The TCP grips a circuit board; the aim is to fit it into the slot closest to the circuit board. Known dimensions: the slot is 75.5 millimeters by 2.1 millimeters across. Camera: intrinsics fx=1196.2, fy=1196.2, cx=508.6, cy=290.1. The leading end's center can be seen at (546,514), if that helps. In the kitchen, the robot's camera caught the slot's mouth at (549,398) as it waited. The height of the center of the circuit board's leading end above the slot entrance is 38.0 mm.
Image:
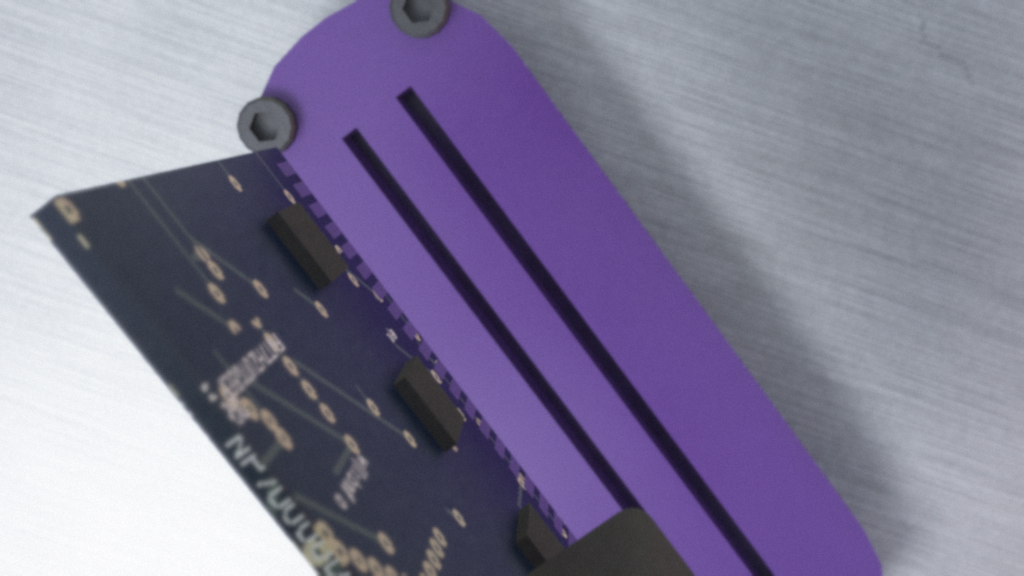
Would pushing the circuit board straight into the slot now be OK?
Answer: Yes. It's lined up and straight, so push it straight in.
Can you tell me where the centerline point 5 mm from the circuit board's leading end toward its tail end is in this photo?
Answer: (546,537)
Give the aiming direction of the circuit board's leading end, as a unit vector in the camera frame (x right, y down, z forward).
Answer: [0.04, -0.17, 0.98]
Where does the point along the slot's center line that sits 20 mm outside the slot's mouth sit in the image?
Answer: (548,451)
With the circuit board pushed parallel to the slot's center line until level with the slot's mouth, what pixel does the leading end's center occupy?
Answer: (550,398)
